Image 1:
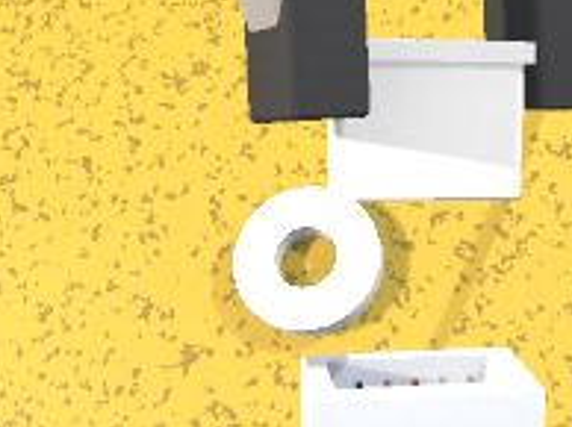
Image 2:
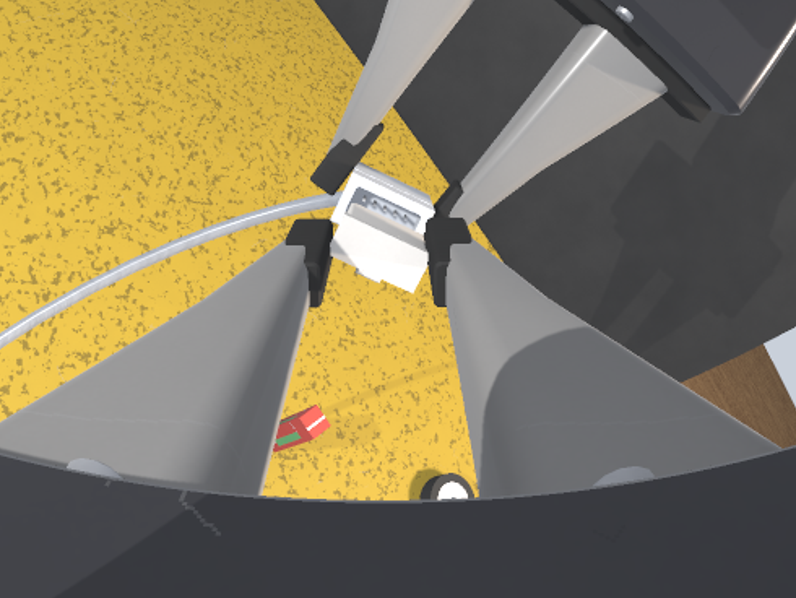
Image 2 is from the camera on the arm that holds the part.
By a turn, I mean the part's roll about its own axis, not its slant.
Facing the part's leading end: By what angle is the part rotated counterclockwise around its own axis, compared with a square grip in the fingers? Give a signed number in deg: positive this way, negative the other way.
26

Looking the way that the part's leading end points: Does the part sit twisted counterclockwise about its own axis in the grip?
no

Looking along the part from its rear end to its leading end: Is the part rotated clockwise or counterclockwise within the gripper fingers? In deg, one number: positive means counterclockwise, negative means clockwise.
-26
